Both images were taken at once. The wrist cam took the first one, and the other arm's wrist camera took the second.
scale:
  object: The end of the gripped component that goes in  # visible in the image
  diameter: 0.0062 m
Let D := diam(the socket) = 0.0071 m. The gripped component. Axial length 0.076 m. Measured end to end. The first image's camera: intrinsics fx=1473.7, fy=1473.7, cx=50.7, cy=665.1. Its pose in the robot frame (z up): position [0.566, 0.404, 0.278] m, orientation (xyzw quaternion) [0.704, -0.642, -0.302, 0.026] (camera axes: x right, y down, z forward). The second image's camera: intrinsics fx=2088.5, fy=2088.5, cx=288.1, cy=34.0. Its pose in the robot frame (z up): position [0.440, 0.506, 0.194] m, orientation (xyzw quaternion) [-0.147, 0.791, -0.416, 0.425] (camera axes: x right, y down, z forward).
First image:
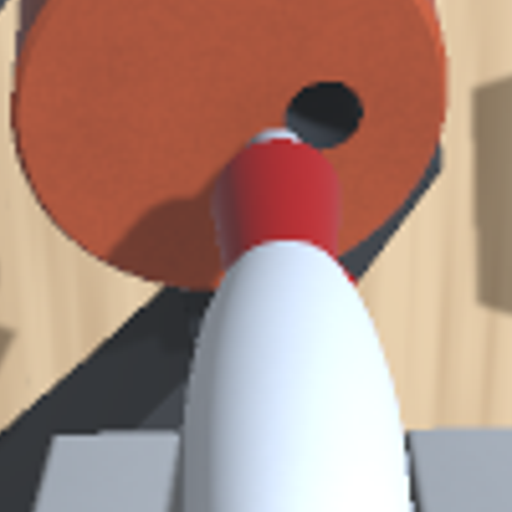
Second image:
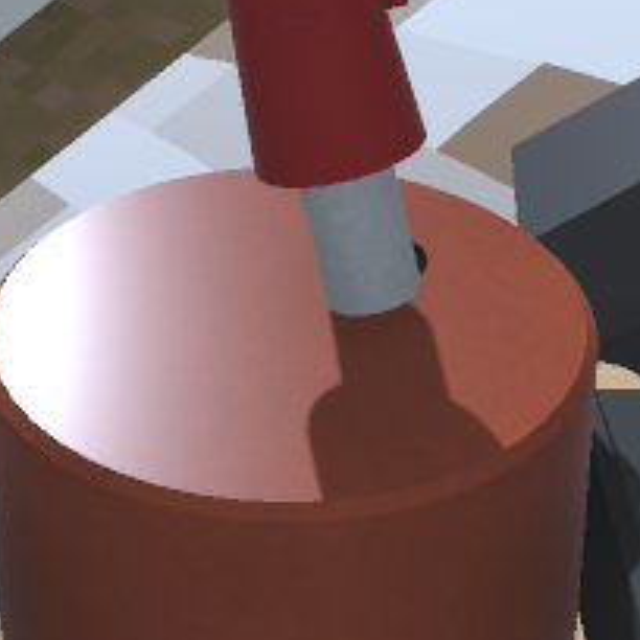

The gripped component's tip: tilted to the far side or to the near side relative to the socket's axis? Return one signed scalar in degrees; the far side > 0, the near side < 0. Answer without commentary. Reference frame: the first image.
16

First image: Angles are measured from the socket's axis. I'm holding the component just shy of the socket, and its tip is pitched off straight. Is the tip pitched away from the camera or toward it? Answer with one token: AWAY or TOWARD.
AWAY

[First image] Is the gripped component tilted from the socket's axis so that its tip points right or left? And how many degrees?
0°

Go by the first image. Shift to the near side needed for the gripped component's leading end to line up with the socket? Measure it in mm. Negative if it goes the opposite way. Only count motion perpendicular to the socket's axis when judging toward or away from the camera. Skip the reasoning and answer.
3.3

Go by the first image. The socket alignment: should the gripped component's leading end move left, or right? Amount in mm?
right, 4.9 mm

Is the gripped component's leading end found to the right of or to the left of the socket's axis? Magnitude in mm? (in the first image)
left, 4.9 mm
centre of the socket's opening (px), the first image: [323, 116]
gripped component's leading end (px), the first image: [273, 162]
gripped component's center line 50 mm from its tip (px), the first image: [289, 428]
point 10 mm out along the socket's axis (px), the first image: [331, 184]
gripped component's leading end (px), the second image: [374, 294]
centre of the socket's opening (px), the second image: [375, 259]
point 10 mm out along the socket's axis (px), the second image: [377, 128]
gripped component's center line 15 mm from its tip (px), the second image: [322, 78]
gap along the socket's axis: 1.0 mm
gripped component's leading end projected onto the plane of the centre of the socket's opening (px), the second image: [374, 307]
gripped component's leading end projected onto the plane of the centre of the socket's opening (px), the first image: [273, 155]

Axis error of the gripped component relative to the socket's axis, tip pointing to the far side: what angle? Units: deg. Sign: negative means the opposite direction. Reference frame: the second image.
-9

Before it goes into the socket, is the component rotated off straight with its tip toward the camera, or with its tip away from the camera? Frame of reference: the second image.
It's rotated with its tip toward the camera.
